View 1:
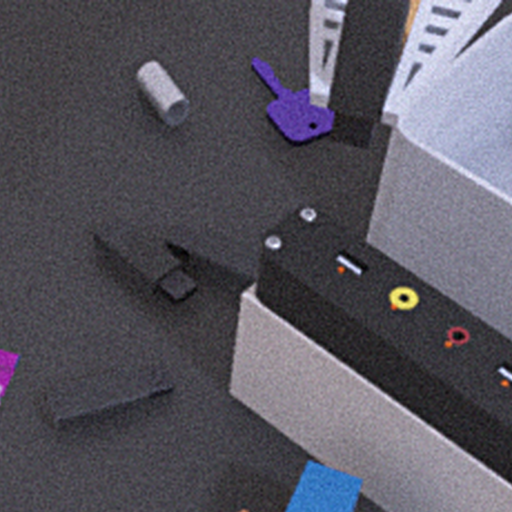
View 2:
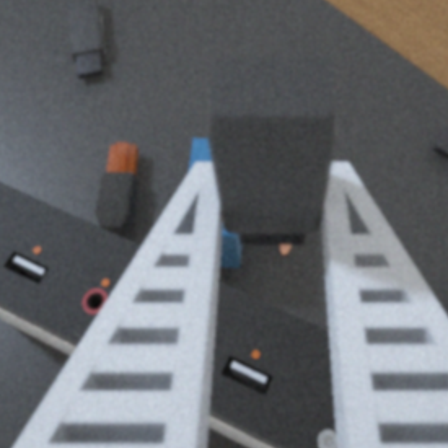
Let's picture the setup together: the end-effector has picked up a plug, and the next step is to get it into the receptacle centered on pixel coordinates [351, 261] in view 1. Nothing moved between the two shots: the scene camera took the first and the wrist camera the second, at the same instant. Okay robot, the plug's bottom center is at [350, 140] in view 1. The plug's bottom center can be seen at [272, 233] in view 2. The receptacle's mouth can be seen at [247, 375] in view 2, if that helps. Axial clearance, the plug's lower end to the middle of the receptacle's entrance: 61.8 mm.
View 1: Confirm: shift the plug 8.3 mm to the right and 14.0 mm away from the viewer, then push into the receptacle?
No. Twist the plug 24° clockwise, as seen from its rear end. Then make that move, and slide it straight in.
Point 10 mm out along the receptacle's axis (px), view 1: [356, 240]
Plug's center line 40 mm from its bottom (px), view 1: [375, 19]
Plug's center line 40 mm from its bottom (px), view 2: [272, 126]
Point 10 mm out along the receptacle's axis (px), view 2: [245, 368]
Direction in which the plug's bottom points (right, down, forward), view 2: [0.00, 0.57, 0.83]
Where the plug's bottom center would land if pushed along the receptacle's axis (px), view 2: [272, 314]
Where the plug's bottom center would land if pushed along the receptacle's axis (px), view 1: [320, 288]
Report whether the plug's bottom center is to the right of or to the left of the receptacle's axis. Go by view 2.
Right
